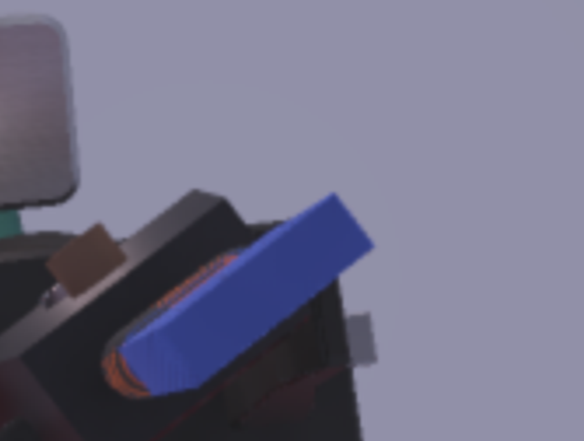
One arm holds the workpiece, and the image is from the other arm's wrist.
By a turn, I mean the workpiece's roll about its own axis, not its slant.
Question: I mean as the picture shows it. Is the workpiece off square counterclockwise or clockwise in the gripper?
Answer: counterclockwise
